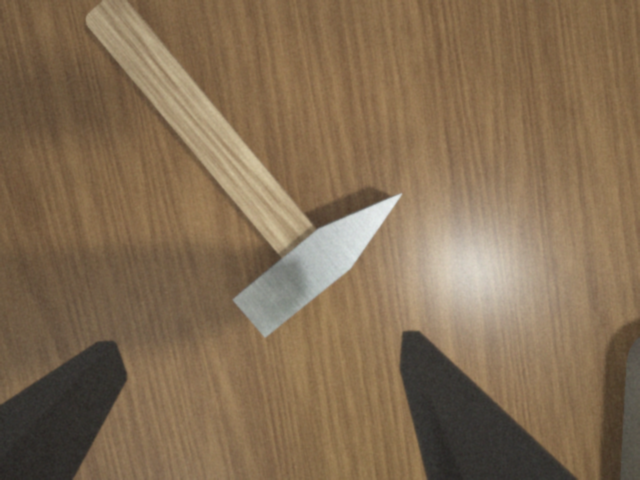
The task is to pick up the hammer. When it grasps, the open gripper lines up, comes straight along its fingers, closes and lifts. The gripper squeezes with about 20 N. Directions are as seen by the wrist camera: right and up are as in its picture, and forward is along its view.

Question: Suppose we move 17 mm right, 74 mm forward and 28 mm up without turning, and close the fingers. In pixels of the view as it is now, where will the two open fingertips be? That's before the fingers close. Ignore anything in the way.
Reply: (235, 256) and (400, 250)

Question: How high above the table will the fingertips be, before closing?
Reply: 13 mm

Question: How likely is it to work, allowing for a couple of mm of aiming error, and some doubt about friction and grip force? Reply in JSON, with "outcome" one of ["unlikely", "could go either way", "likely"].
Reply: {"outcome": "could go either way"}

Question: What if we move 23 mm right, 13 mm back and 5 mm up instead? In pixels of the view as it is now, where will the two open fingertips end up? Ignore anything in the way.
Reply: (182, 356) and (497, 346)

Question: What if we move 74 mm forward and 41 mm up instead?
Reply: (202, 231) and (367, 225)

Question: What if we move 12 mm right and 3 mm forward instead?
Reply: (164, 353) and (435, 345)

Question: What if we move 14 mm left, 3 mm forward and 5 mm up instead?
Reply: (83, 341) and (354, 332)
